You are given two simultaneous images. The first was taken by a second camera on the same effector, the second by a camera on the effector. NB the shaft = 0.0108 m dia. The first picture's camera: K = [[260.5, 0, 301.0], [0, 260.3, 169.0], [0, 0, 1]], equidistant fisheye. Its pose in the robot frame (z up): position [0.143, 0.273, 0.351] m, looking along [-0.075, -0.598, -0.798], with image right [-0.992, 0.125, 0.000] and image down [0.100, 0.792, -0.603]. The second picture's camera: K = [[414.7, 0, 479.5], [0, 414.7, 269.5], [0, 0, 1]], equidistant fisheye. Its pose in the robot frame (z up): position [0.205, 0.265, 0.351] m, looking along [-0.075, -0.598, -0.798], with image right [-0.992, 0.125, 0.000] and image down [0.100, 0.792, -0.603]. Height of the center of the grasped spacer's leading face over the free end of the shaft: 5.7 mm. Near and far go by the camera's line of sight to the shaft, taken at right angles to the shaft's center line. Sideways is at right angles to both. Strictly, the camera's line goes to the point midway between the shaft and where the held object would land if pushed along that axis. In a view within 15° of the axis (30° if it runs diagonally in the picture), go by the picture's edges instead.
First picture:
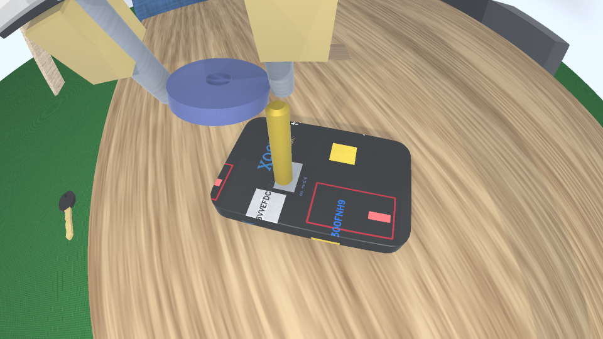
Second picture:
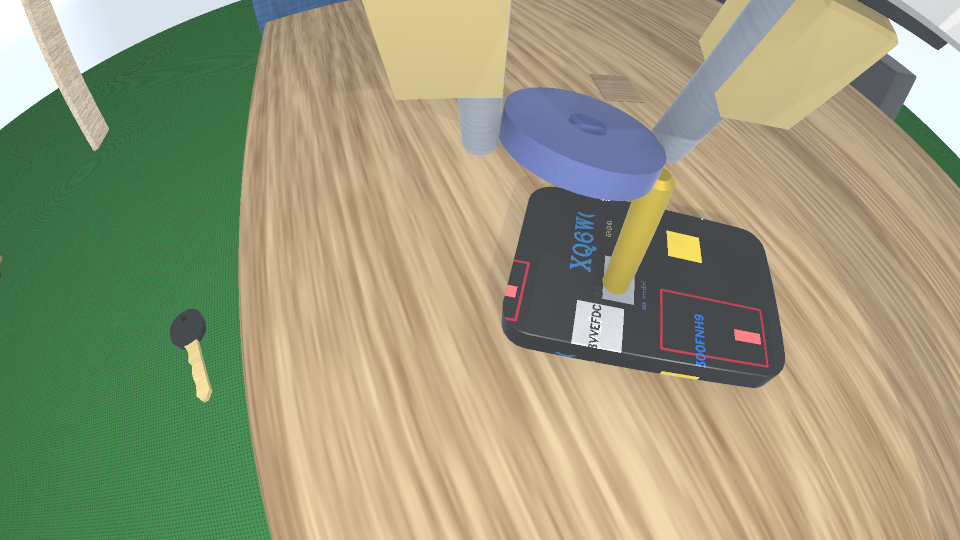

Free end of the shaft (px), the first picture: (277, 104)
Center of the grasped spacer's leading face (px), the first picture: (218, 94)
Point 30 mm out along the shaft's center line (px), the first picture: (272, 42)
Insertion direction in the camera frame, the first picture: [0.00, 0.60, 0.80]
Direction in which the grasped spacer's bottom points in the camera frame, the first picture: [-0.18, 0.67, 0.72]
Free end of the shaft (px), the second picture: (660, 173)
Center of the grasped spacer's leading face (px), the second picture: (578, 149)
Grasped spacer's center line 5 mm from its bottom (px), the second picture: (584, 133)
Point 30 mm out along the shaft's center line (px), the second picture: (691, 84)
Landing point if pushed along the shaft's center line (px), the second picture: (575, 165)
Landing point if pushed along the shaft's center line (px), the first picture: (221, 104)
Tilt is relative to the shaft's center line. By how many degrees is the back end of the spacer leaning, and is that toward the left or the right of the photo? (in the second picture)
7°, toward the right.
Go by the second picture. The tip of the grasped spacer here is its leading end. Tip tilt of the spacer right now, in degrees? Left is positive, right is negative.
+7°
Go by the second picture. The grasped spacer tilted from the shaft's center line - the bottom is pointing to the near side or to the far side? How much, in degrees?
Near side, 10°
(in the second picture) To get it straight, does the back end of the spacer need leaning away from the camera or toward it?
Toward the camera
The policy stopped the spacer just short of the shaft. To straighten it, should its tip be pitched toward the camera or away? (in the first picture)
Its tip should be pitched away from the camera.
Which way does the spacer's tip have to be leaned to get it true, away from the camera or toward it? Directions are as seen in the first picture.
Away
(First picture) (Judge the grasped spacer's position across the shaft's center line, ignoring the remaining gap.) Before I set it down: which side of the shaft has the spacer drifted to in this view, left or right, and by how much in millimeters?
Left, 24.5 millimeters
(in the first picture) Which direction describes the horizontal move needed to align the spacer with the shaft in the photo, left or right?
Right
